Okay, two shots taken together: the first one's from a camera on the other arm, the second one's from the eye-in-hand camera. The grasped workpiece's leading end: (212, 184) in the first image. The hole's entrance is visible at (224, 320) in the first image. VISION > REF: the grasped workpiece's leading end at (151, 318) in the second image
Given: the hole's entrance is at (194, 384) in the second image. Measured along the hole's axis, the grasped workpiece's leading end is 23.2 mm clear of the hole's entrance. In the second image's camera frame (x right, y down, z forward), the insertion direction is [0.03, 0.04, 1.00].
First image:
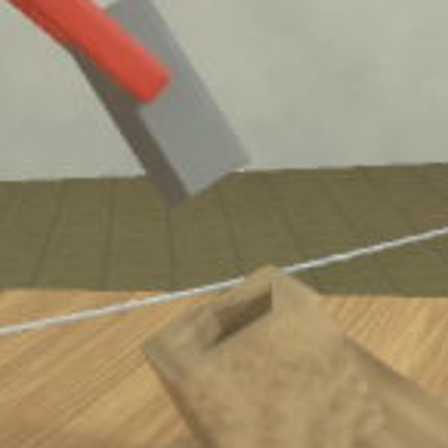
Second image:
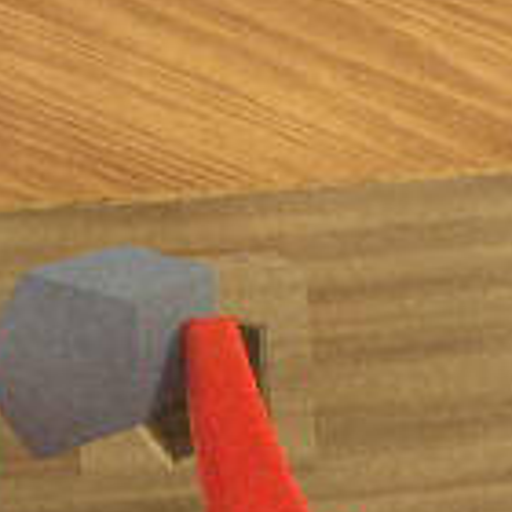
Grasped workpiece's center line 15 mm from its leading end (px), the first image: (171, 119)
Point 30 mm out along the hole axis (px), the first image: (148, 191)
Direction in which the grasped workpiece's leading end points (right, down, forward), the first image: [0.53, 0.85, 0.05]
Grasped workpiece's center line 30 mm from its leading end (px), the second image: (85, 353)
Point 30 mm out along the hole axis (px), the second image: (208, 420)
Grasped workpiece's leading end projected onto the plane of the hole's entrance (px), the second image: (147, 301)
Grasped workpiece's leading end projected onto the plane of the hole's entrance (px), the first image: (268, 282)
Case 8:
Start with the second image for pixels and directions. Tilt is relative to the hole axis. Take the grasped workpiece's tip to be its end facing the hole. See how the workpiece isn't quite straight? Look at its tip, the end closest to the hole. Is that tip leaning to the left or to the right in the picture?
Right
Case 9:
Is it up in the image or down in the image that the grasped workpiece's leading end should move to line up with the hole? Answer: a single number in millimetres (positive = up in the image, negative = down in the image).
-12
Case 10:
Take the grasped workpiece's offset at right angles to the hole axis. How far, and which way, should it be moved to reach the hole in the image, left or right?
7 mm right
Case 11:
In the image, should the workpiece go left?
No
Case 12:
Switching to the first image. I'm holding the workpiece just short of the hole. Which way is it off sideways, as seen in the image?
Right.
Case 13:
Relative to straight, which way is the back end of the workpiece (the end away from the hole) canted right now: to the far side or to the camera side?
Far side
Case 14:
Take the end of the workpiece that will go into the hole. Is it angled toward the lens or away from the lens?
Toward the lens
